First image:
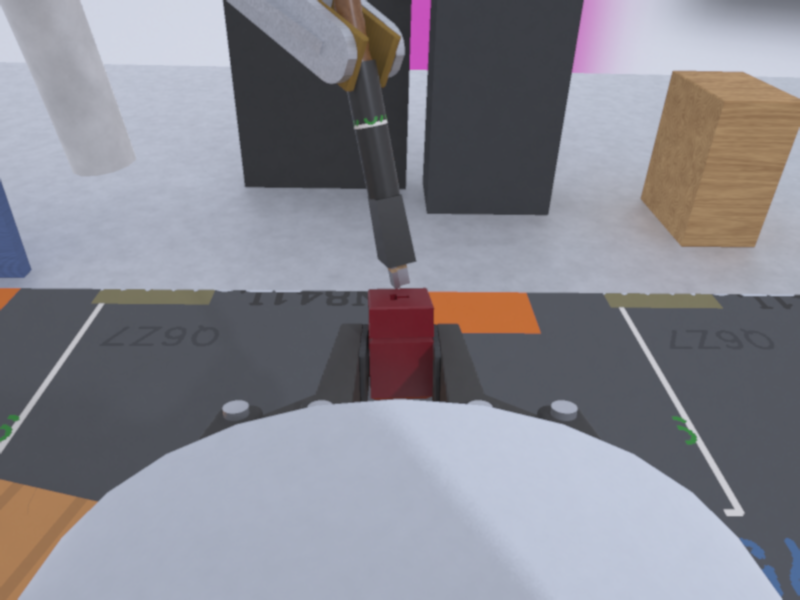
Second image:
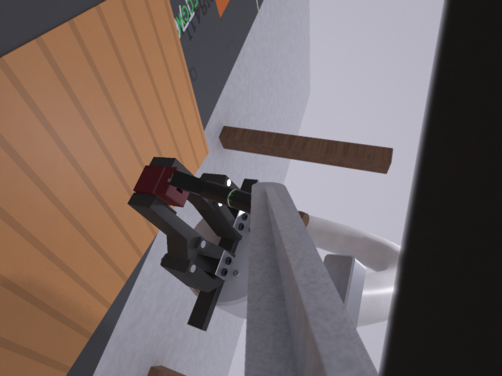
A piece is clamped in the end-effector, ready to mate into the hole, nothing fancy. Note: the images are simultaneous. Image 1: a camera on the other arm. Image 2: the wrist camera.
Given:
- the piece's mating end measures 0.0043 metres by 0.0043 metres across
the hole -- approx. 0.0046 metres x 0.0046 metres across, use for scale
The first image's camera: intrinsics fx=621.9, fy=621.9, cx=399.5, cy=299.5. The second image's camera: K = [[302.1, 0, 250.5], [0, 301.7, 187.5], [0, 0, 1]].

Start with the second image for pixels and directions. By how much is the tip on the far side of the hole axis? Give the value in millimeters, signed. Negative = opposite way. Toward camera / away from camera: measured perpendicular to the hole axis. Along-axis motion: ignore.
-6.9

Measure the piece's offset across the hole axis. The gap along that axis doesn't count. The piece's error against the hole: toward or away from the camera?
Toward

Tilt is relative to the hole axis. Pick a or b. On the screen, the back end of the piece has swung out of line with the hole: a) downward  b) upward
a

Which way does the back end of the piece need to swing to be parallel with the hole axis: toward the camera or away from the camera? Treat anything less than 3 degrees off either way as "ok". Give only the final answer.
away

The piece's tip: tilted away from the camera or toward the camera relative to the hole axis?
away

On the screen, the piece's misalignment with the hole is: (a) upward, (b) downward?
(a) upward
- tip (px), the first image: [401, 284]
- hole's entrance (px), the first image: [399, 297]
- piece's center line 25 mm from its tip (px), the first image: [382, 185]
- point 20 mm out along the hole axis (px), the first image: [399, 213]
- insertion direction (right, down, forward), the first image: [0.00, 0.95, 0.32]
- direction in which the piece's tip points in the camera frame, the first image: [0.18, 0.93, 0.31]
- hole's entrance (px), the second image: [180, 187]
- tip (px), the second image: [172, 178]
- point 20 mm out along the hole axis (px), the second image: [212, 191]
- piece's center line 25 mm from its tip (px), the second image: [209, 190]
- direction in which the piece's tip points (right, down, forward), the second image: [-0.79, -0.23, 0.57]
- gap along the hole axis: 0.5 mm
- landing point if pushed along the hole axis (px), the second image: [171, 178]
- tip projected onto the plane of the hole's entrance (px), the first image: [401, 286]
